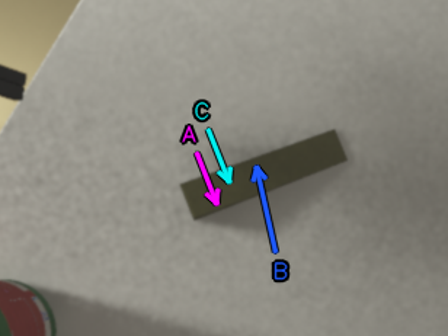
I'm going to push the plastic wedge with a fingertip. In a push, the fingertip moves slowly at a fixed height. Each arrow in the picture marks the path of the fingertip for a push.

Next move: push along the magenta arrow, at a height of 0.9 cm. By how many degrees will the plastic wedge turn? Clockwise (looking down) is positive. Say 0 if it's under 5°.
-25
